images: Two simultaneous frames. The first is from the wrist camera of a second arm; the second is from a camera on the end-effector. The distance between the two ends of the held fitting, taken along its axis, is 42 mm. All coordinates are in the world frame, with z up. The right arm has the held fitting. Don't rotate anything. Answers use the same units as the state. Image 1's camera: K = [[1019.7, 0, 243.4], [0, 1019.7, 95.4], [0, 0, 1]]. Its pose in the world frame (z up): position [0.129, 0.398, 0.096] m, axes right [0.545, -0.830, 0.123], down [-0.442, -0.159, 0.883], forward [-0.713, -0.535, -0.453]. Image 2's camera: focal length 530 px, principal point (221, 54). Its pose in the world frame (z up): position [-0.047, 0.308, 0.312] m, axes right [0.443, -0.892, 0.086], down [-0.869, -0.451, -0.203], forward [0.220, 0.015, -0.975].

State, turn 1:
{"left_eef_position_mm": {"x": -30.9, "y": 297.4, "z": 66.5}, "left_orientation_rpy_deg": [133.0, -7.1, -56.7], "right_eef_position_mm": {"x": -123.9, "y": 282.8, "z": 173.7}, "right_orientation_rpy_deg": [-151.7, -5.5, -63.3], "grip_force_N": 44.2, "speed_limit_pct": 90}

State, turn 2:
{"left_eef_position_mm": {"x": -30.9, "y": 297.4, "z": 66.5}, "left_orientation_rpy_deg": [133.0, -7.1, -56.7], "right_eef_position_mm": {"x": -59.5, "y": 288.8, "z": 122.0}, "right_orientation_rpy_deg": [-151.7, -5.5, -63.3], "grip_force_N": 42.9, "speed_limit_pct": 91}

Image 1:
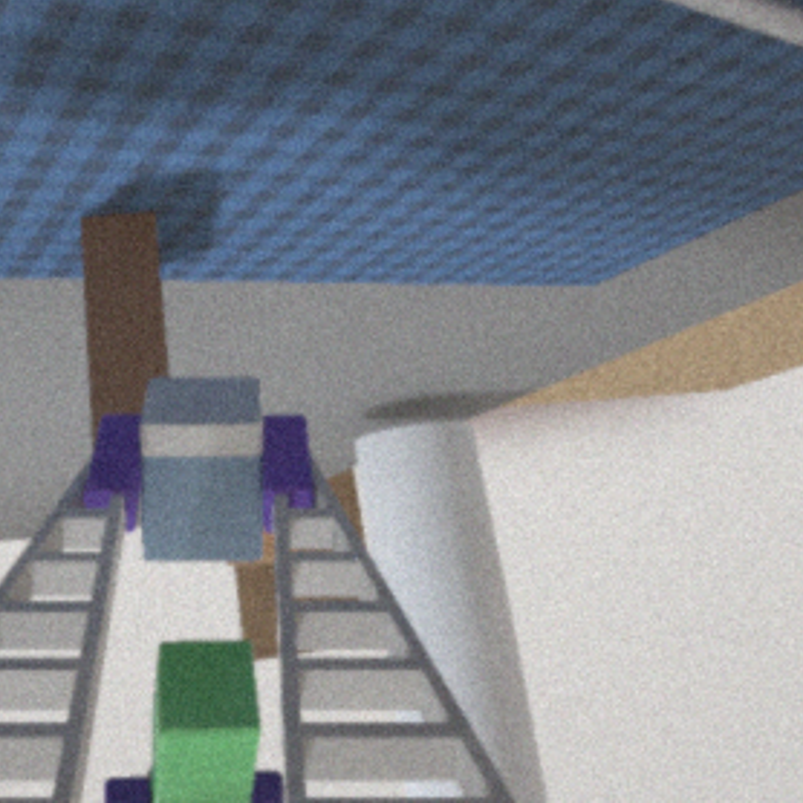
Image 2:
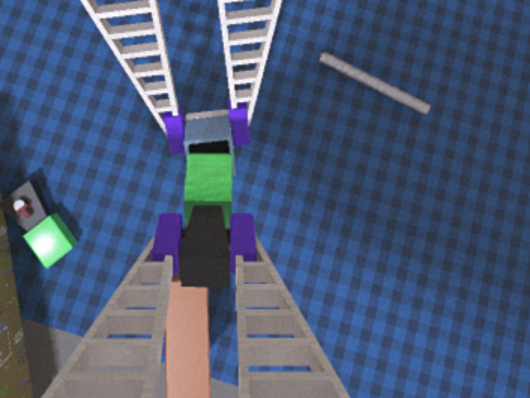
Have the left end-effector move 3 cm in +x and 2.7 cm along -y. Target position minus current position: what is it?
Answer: {"x": 30.0, "y": -27.0, "z": 0.0}

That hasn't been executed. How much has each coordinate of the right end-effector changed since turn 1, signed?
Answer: {"x": 64.4, "y": 6.0, "z": -51.7}

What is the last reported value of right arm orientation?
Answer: [-151.7, -5.5, -63.3]
